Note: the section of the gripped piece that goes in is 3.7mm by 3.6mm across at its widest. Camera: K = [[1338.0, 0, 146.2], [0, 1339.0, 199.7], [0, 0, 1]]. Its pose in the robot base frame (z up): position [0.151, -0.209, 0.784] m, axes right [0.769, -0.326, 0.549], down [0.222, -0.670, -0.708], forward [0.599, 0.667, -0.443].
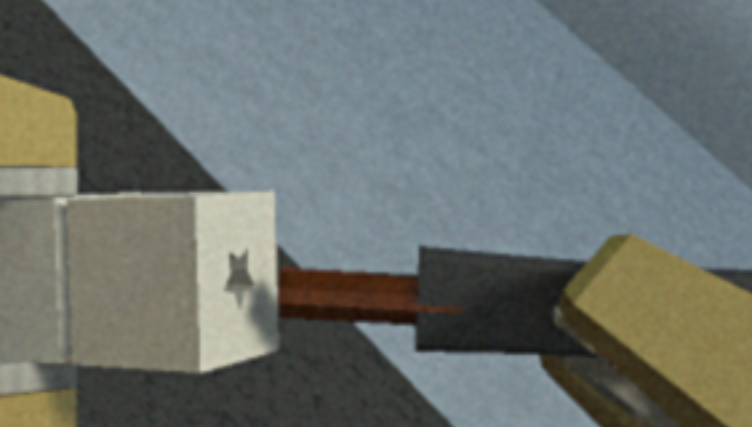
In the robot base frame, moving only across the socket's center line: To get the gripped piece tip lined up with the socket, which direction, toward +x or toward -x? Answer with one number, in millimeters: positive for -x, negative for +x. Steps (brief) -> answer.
Move toward the bottom of the picture ≈ -0.9 mm, along [0.17, -0.70, -0.69]
Move away from the viewer ≈ -2.1 mm, along [0.93, 0.35, -0.12]
x: -0.9 × 0.17 + -2.1 × 0.93 = -2.1 mm
Final answer: 2.1

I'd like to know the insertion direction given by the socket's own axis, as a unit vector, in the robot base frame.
[-0.33, 0.62, -0.71]

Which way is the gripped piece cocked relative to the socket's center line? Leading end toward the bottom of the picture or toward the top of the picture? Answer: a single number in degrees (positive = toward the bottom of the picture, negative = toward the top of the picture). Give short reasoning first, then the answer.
Leading end at (279, 290)
10 mm back along its center line: (421, 298)
If it were straight, that would be at (412, 294)
The difference has a component of 5.1 px toward the bottom of the picture
At about 14.57 px/mm, that's 5.1 / 14.57 = 0.4 mm
Its rear end leans asin(0.4 / 10) = 2° that way, so its leading end points toward the top of the picture
Final answer: -2

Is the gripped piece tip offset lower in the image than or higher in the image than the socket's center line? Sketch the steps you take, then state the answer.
Leading end at (279, 290), socket at (239, 277)
Gap along the axis ≈ 2.1 mm
Pushed straight in, it lands at (252, 290)
Its miss has a component of 12.3 px toward the bottom of the picture
Scale that way ≈ 13.99 px/mm
Offset = 12.3 / 13.99 = 0.9 mm
Final answer: Lower

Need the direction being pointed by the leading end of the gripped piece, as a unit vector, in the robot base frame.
[-0.67, 0.46, -0.58]

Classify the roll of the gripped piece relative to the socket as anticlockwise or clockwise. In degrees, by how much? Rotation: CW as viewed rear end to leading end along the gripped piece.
1 deg anticlockwise

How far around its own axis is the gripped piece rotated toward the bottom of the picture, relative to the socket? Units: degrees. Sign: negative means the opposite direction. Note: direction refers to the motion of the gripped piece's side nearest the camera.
1

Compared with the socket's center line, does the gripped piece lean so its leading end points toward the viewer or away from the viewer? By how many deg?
23 deg toward

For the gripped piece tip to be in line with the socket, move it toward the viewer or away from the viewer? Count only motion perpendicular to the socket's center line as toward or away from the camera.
Toward

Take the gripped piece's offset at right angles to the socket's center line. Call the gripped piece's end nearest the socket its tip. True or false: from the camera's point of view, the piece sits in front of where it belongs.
False
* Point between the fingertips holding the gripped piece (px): (570, 298)
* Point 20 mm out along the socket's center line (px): (518, 282)
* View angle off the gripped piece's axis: 86 deg
